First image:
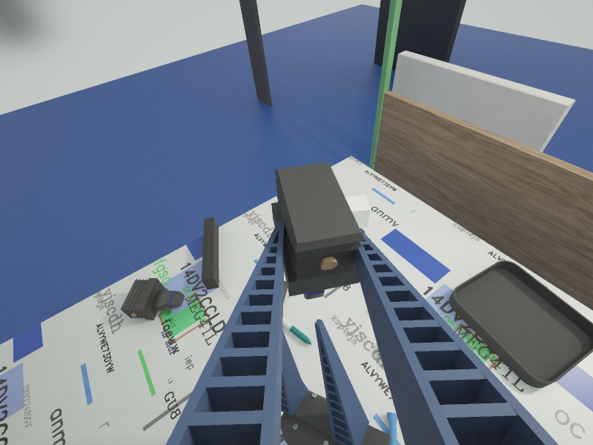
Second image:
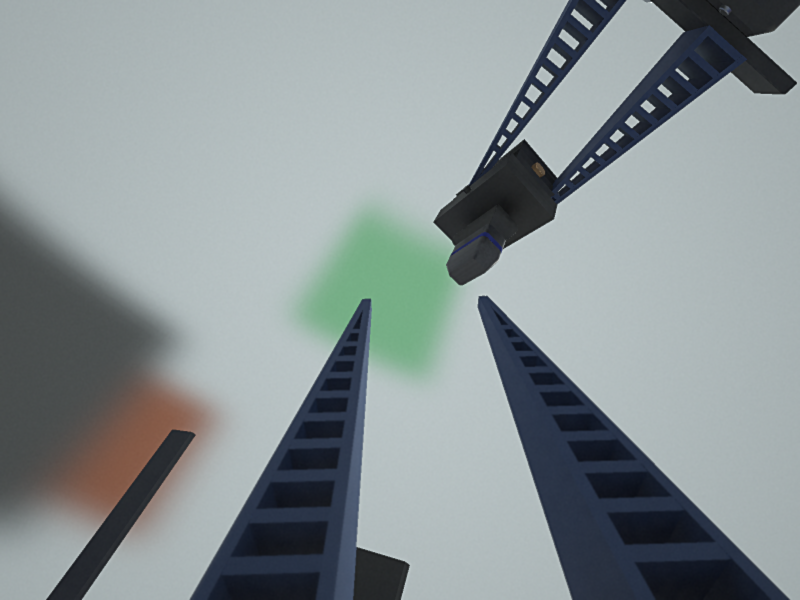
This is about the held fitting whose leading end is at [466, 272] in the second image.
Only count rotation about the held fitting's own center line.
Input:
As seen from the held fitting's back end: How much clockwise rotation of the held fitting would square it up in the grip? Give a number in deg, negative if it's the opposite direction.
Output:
11
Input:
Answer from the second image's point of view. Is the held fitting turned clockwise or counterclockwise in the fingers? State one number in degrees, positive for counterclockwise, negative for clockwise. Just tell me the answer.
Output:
-11
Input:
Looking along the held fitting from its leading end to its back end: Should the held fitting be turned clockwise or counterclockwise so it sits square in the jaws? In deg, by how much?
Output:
11° counterclockwise
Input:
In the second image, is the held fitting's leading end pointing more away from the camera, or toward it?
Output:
toward
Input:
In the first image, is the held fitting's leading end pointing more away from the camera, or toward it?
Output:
away
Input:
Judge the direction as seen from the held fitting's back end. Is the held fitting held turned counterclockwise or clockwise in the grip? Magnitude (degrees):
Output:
11° counterclockwise
